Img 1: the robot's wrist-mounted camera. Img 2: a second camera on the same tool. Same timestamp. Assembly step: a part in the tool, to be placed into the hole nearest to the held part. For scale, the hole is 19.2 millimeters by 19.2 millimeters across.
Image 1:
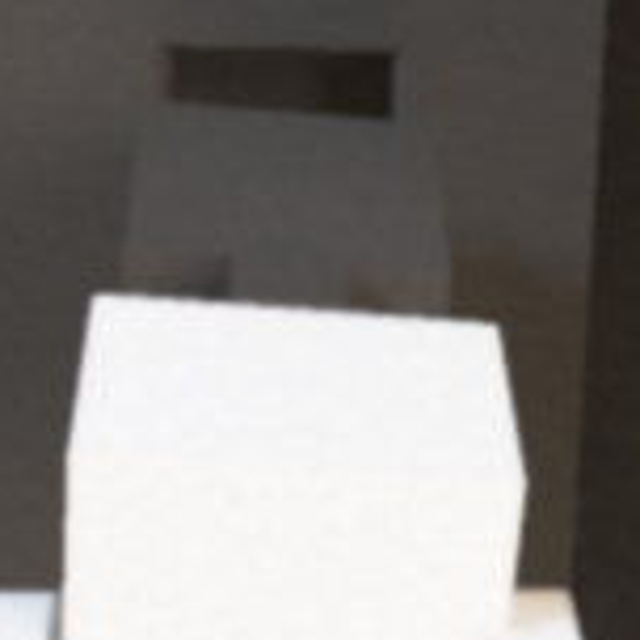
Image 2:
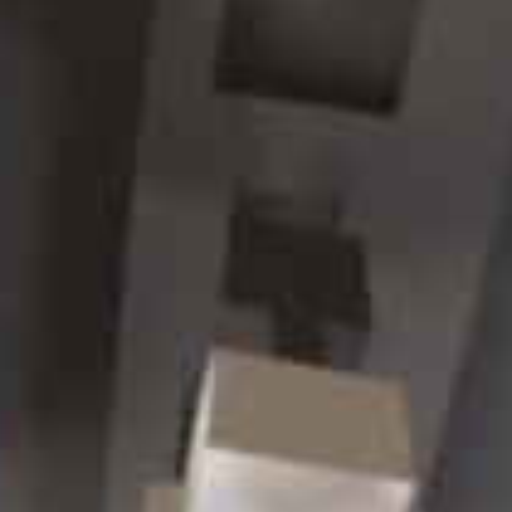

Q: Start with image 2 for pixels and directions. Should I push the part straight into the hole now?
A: No. Roll the part 4 degrees counterclockwise, as seen from its back end. Then push it straight in.
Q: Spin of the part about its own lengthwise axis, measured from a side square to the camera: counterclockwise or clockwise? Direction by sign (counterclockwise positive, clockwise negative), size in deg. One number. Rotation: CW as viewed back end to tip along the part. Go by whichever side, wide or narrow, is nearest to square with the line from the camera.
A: -12
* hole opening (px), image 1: (282, 165)
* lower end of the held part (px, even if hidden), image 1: (277, 207)
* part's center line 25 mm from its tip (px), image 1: (277, 325)
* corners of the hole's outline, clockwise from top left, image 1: (168, 54), (395, 58), (391, 271), (174, 269)
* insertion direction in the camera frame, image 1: [-0.08, -0.50, 0.86]
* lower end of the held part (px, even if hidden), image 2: (282, 259)
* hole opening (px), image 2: (280, 240)
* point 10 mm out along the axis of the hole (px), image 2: (279, 265)
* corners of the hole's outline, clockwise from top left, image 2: (234, 185), (341, 200), (323, 293), (220, 280)
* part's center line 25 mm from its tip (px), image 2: (281, 330)
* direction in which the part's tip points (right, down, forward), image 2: [-0.07, -0.63, 0.77]
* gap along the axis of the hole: 8.7 mm
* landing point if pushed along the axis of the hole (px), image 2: (283, 238)
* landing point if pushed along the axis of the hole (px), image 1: (277, 172)
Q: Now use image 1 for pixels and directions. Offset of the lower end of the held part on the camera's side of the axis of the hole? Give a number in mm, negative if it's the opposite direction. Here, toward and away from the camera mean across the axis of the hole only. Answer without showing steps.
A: -0.6
